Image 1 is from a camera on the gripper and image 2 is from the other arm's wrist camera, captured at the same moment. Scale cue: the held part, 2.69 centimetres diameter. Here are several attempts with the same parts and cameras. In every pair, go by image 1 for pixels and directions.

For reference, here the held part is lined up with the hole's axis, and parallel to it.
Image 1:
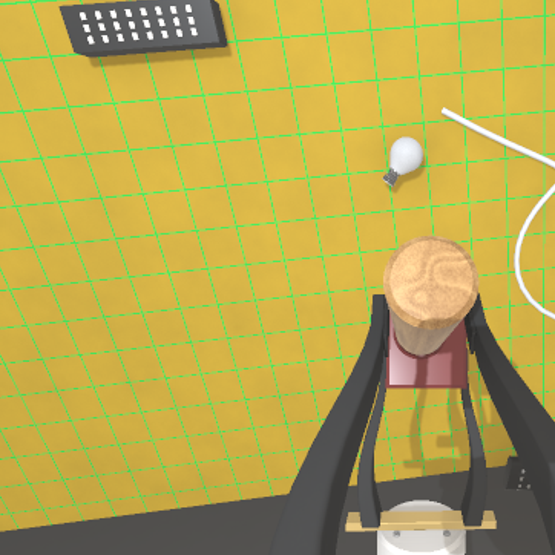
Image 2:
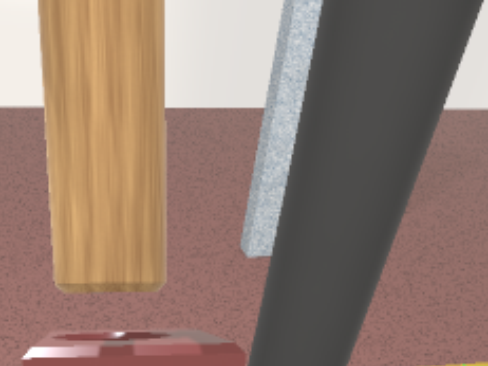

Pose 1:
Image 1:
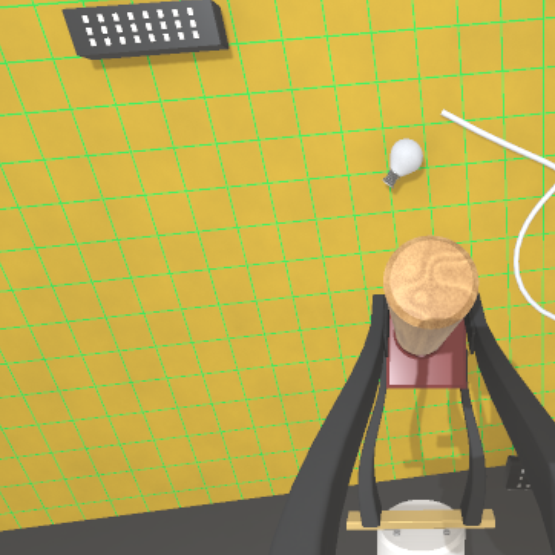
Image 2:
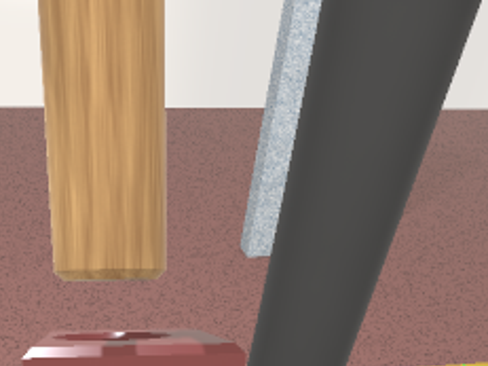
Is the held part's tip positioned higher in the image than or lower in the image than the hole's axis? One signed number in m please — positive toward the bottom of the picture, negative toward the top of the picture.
0.000
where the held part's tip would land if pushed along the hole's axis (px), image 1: (419, 333)

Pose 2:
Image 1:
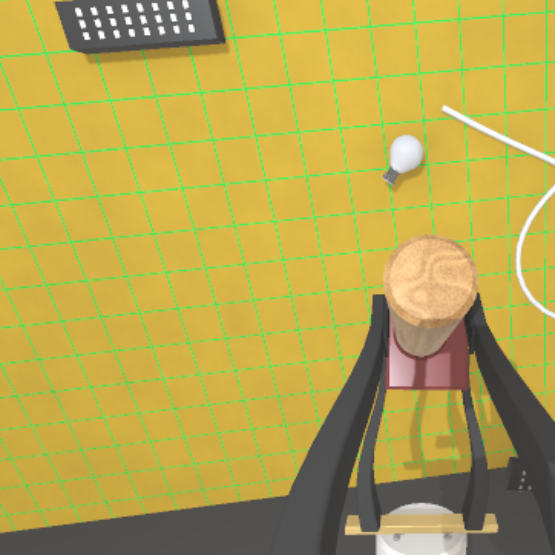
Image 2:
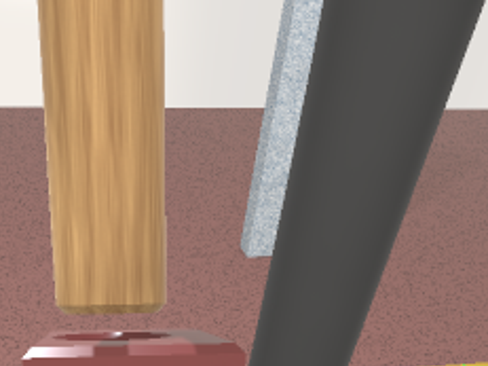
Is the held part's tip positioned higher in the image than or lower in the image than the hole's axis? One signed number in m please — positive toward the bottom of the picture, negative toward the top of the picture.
0.000
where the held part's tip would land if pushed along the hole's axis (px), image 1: (420, 332)

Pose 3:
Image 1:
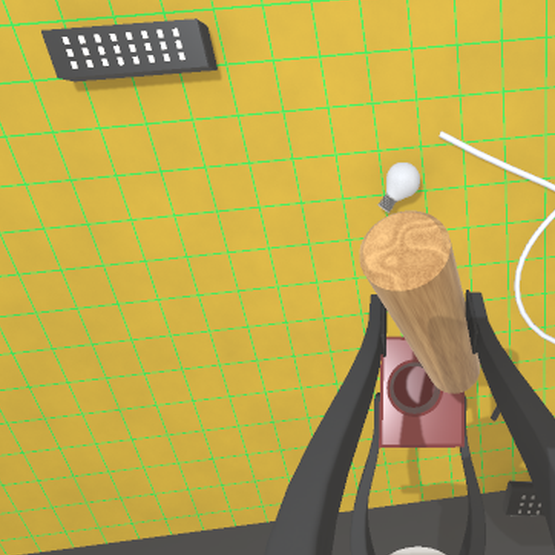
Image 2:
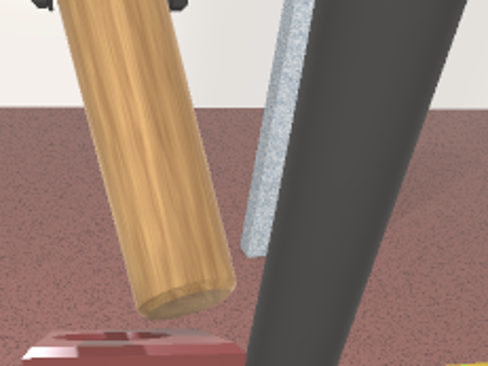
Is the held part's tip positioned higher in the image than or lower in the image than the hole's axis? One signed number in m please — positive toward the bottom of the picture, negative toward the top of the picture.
-0.010
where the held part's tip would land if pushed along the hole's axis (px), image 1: (453, 369)

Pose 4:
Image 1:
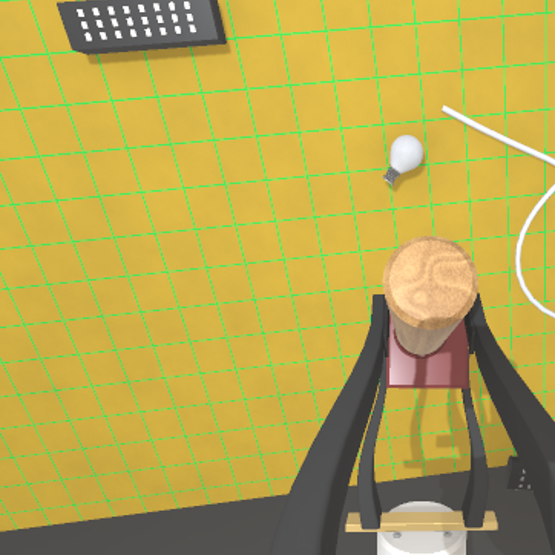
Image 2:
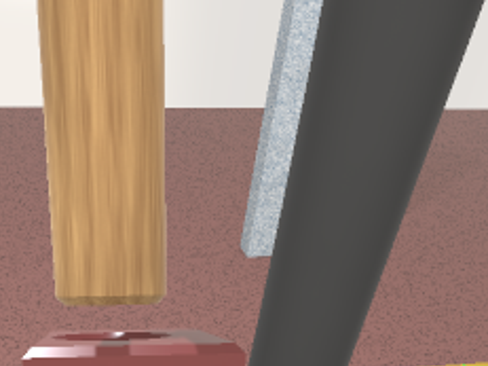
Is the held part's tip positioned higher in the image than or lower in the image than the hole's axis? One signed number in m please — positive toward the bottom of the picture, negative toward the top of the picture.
0.000
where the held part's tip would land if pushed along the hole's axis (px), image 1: (420, 331)
